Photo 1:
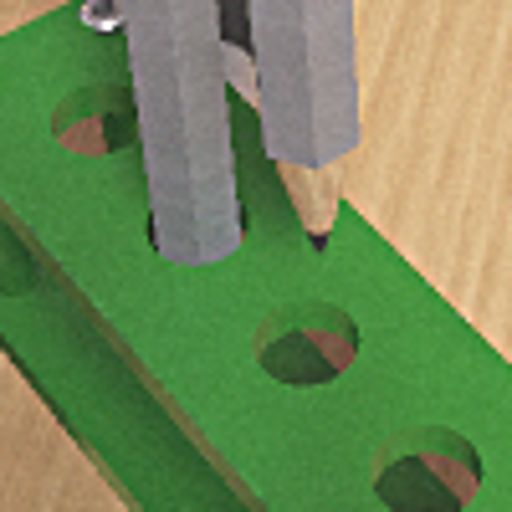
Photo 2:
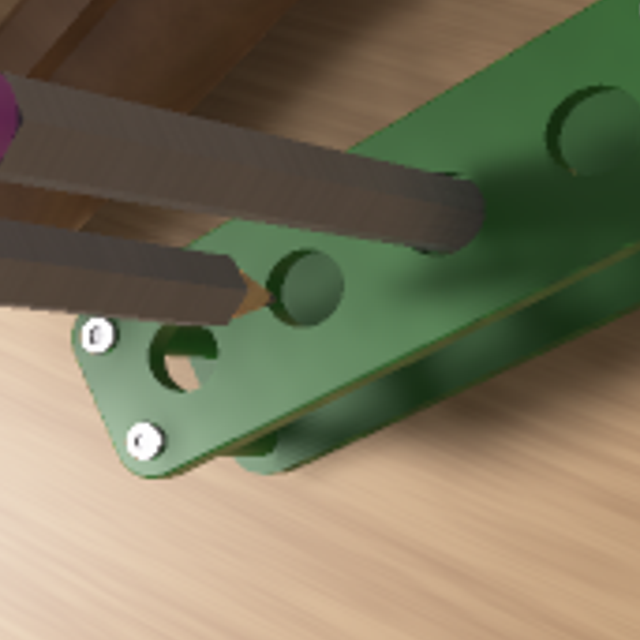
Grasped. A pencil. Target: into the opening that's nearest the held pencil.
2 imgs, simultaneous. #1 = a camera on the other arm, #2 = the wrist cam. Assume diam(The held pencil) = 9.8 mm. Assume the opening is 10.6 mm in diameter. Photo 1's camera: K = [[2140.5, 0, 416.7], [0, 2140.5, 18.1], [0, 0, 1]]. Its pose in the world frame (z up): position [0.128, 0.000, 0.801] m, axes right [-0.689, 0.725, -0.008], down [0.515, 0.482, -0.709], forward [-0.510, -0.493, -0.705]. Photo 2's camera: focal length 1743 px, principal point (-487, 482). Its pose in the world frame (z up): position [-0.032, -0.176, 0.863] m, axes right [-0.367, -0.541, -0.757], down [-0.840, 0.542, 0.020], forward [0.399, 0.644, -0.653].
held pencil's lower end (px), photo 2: (272, 299)
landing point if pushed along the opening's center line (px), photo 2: (314, 304)
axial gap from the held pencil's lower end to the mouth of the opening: 12.0 mm
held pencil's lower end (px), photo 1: (320, 250)
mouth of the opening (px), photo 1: (306, 342)
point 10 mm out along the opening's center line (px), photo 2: (268, 284)
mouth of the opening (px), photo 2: (304, 288)
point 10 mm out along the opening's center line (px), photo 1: (301, 278)
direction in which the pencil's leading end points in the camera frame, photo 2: [0.75, -0.01, 0.67]
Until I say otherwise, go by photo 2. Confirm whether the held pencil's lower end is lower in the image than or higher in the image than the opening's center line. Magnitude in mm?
lower, 1.9 mm
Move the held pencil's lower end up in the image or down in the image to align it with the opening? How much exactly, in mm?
up, 1.9 mm
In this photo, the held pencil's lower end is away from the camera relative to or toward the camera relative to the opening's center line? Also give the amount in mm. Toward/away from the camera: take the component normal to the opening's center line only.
toward, 1.8 mm
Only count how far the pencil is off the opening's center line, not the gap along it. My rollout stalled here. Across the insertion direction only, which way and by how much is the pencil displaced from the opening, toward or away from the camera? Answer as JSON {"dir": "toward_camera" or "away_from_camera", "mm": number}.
{"dir": "toward_camera", "mm": 1.8}
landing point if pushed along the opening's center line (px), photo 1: (325, 326)
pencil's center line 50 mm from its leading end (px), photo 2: (64, 272)
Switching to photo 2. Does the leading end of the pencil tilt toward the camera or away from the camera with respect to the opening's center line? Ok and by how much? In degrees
away, 1°
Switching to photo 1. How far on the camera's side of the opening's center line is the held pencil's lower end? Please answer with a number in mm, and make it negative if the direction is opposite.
-1.7
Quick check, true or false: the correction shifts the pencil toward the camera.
True
